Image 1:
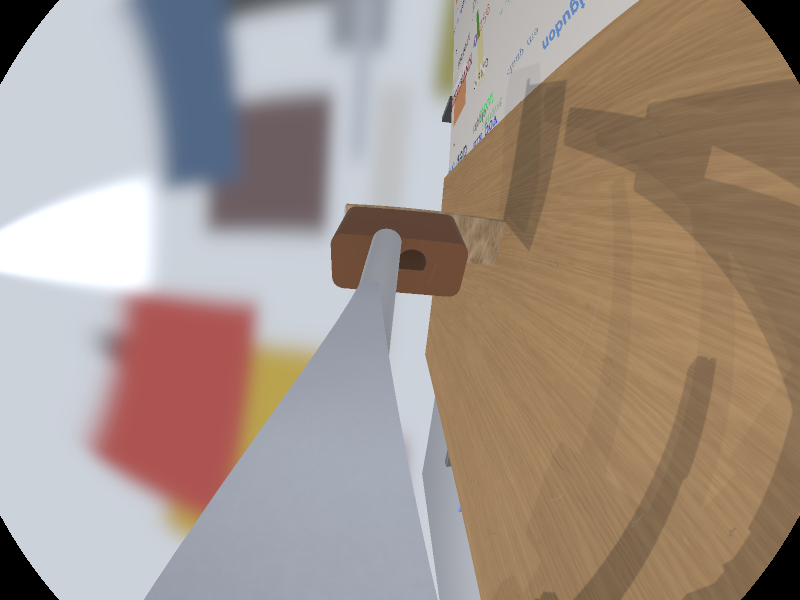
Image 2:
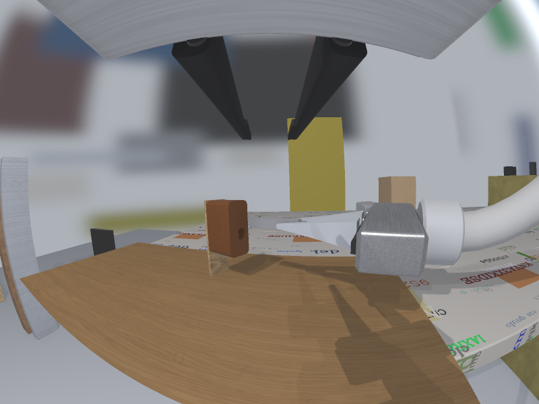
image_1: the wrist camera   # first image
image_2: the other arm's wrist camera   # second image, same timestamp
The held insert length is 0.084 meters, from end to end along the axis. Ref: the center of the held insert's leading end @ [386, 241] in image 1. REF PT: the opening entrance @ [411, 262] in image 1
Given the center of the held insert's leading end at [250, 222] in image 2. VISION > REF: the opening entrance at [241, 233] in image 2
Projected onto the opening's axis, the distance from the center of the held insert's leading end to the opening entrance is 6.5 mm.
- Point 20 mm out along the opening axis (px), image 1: [412, 280]
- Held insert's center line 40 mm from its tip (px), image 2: [271, 223]
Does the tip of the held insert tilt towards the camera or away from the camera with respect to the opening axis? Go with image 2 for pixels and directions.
Away
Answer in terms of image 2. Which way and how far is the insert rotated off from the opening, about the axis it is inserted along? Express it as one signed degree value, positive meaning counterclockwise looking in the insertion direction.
+5°
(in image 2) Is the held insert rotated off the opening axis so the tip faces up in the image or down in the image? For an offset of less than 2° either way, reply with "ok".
ok
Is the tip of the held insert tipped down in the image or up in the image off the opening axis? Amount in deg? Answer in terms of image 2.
Down, 1°
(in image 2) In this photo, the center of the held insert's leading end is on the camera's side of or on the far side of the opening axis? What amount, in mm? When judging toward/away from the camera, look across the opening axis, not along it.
Far side, 10.7 mm
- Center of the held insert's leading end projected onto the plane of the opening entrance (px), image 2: [247, 221]
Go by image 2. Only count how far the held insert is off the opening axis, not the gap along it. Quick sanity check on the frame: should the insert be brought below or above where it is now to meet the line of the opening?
Below
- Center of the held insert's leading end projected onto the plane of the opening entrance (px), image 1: [387, 236]
